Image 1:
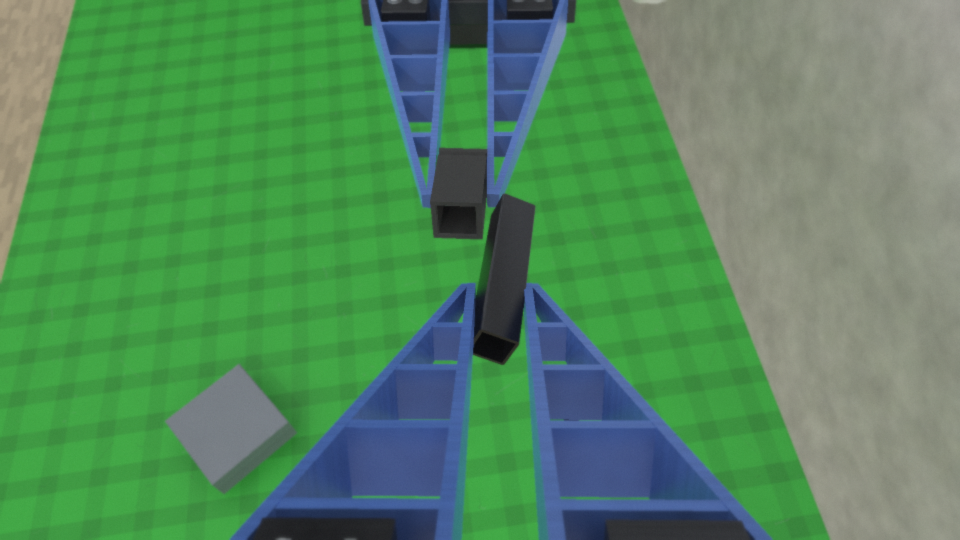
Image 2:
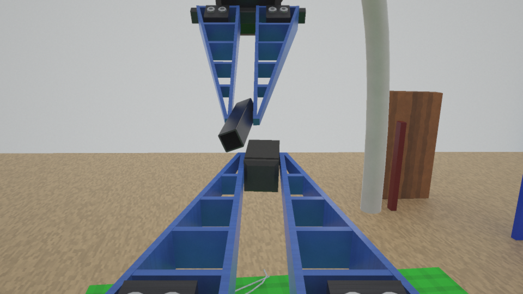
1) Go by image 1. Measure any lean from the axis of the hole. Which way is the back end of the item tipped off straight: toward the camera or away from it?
The back end is tipped toward the camera.

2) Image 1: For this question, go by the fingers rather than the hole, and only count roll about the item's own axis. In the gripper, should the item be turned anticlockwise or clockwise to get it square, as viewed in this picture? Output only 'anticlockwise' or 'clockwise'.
anticlockwise

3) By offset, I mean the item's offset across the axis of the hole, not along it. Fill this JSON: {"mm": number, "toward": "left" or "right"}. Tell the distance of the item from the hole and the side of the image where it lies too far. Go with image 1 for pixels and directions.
{"mm": 15.6, "toward": "right"}

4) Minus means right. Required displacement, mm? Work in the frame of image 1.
15.6 mm

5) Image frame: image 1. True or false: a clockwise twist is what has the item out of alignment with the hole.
True

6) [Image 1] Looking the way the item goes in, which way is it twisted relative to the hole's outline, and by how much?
Clockwise, 22°

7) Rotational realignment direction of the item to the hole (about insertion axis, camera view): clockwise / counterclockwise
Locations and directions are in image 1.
counterclockwise

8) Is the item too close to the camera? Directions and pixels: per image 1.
Yes.

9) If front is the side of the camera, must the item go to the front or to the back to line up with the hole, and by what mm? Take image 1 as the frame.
To the back, 7.3 mm.

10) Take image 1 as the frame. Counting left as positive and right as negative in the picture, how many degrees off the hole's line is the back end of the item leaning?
4°

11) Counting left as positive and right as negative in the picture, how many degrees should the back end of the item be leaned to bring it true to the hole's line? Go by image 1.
-4°
